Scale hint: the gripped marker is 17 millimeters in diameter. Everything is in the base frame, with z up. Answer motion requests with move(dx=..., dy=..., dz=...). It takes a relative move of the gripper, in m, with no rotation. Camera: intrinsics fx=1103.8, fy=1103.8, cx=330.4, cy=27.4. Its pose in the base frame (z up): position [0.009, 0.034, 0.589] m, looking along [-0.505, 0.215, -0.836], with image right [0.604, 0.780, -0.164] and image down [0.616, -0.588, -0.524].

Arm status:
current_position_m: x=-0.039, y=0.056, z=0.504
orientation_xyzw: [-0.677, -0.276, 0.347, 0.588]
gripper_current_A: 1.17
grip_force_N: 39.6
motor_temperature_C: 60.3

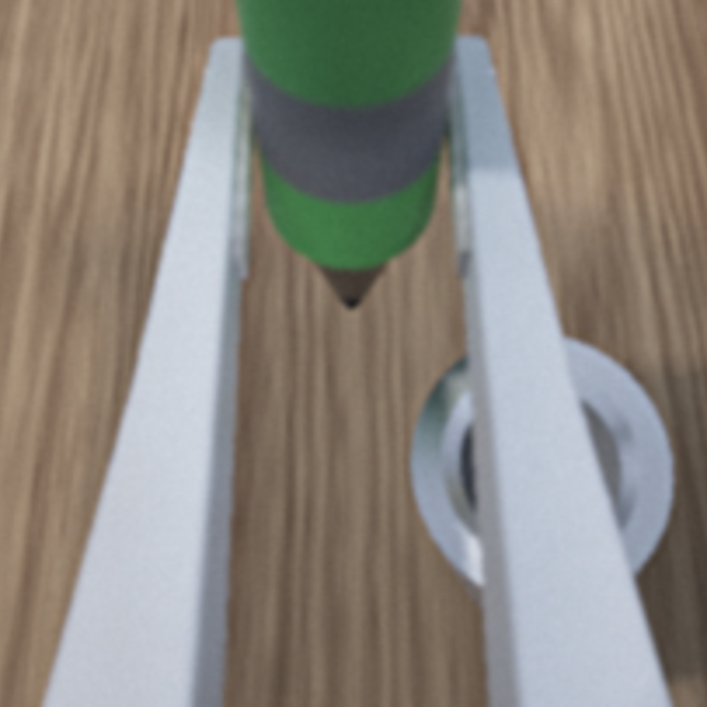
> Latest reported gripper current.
1.17 A
